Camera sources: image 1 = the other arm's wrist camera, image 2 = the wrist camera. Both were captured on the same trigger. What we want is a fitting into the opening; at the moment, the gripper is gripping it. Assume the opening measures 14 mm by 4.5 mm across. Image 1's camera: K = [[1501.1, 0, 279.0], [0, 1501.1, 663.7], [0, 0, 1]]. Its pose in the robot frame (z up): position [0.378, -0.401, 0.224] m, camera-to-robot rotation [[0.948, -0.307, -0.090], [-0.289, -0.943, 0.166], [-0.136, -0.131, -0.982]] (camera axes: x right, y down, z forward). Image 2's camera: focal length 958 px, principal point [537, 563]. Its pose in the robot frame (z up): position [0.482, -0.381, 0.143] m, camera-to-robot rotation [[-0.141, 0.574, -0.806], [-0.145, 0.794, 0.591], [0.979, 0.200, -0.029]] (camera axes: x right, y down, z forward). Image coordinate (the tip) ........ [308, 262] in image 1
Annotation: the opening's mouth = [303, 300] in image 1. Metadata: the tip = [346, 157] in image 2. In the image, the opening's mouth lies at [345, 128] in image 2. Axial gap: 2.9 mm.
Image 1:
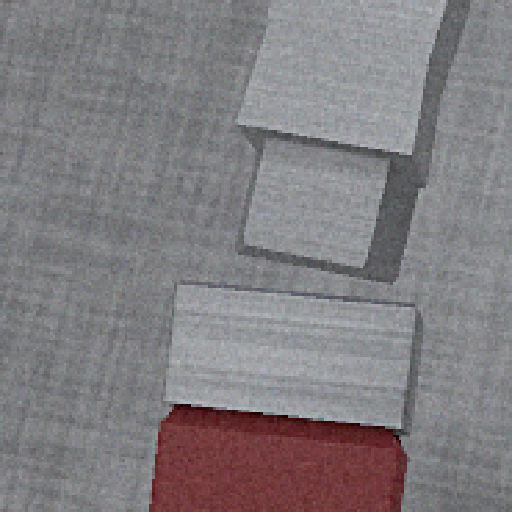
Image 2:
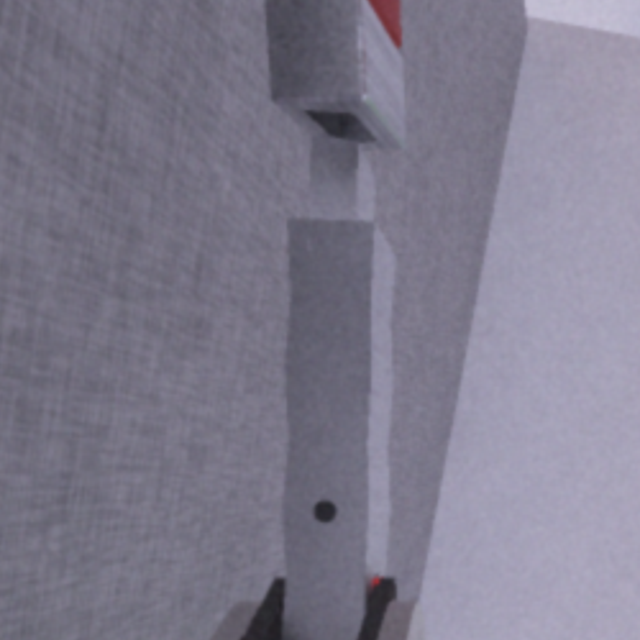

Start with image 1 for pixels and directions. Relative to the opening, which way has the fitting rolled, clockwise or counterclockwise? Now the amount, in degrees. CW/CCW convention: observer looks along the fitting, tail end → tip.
clockwise, 4 deg
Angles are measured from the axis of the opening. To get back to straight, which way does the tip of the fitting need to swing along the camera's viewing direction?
Away from the camera
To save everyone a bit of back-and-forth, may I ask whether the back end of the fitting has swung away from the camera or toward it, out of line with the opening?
Away
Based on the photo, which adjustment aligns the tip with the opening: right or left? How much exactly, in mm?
0.0 mm
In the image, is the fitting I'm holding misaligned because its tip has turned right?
No
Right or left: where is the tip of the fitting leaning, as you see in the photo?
left
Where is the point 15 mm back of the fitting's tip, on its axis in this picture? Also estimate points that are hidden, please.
[353, 71]
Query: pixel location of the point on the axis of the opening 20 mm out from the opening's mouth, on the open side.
[335, 36]
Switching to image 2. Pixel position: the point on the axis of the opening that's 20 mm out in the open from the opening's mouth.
[356, 326]
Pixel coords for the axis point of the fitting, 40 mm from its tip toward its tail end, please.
[339, 540]
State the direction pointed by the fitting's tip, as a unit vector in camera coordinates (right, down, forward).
[0.03, -1.00, -0.06]
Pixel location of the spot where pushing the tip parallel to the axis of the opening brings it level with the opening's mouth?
[345, 128]
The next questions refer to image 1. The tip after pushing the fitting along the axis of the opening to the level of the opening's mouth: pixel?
[303, 300]
